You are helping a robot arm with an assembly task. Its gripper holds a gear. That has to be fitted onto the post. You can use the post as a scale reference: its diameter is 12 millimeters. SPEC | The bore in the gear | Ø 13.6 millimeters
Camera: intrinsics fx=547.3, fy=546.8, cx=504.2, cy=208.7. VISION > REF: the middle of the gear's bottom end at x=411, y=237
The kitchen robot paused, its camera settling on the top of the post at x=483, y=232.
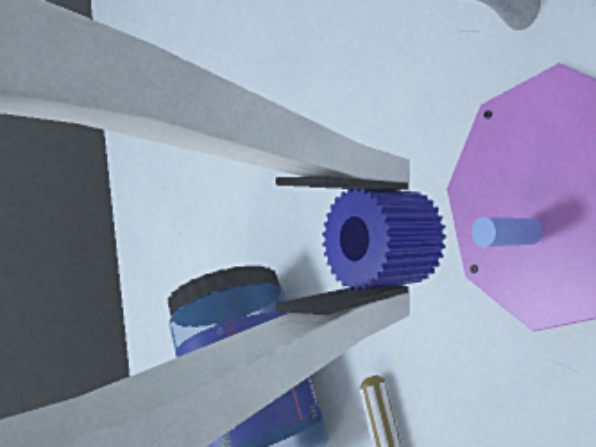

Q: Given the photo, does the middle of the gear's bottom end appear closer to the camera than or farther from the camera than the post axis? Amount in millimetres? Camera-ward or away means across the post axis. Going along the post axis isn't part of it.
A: 2.3 mm closer
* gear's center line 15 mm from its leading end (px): x=377, y=238
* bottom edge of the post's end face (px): x=483, y=247
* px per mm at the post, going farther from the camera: 2.0
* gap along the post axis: 41.2 mm
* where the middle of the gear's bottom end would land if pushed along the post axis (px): x=488, y=235
